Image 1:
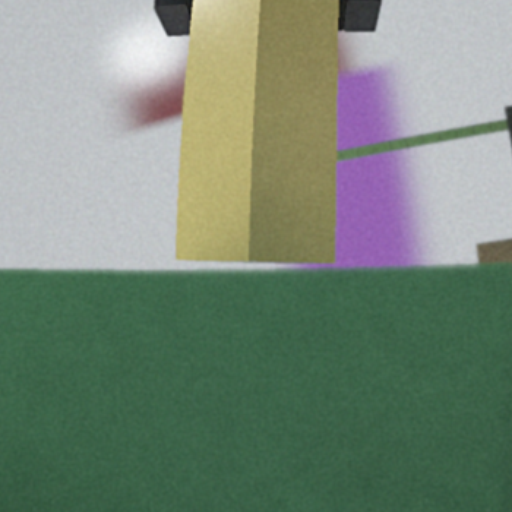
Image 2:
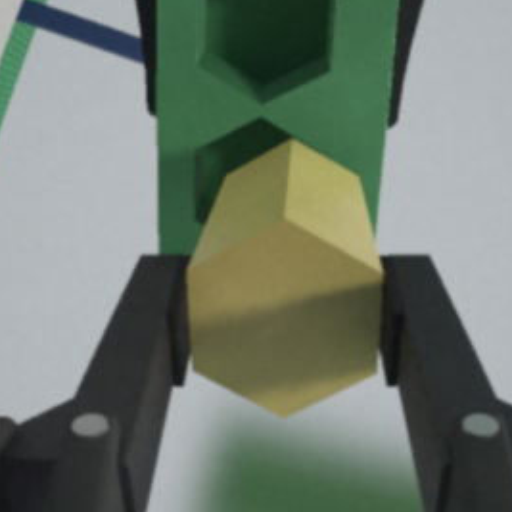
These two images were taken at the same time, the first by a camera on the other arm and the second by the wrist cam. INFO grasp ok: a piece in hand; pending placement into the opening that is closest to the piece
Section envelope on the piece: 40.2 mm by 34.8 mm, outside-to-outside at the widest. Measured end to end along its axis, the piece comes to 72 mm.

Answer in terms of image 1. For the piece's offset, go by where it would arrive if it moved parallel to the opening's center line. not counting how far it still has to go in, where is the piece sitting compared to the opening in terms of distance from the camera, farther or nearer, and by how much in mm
farther, 4.3 mm
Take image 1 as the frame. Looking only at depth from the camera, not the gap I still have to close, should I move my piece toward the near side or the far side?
Toward the near side.
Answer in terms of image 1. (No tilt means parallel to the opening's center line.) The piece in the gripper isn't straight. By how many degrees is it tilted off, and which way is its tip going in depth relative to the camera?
6°, tip away from the camera
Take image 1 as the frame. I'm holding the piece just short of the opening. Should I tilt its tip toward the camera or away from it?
Toward the camera.
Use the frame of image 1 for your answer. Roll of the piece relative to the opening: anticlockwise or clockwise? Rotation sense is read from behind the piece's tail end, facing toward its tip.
Anticlockwise
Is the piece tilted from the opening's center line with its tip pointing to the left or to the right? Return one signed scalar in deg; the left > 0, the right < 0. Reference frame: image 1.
1
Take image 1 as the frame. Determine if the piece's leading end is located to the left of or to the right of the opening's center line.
Left
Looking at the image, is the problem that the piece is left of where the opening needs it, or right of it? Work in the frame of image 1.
It's left of it.
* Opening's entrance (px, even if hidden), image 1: x=298, y=298
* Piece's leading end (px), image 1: x=258, y=262
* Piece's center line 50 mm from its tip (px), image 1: x=265, y=58
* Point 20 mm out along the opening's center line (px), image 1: x=297, y=210
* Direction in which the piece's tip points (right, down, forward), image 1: [-0.01, 1.00, -0.10]
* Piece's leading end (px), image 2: x=292, y=212
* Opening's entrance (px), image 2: x=258, y=188
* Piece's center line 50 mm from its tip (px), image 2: x=287, y=280
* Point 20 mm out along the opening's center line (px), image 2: x=255, y=215
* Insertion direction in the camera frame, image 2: [0.00, -0.42, 0.91]
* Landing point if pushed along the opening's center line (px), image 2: x=292, y=200
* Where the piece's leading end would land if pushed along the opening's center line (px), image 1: x=258, y=299
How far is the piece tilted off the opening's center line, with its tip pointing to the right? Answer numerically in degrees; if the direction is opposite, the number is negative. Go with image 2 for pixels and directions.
2
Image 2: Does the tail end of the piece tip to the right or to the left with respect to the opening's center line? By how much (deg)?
Left, 2°
